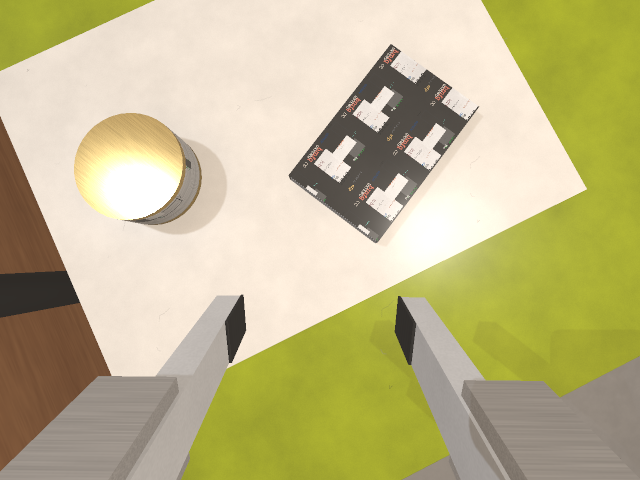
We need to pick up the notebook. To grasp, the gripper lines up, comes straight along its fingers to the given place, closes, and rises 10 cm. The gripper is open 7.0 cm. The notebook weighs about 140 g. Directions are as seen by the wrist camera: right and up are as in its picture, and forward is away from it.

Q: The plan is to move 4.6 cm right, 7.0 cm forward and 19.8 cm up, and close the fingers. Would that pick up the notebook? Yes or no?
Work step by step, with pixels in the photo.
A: Open fingertips: (335, 8) and (433, 9)
Their height above the table: 6.0 cm
Way in: clear.
Between the pads: nothing. They close 4.7 cm short of it.
Answer: No

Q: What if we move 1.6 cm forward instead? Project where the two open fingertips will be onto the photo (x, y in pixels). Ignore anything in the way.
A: (253, 304) and (387, 305)

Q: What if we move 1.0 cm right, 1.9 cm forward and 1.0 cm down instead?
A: (272, 321) and (404, 322)

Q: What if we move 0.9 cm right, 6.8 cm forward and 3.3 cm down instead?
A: (283, 333) and (382, 334)

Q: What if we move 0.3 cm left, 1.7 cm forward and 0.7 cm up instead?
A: (247, 291) and (381, 292)
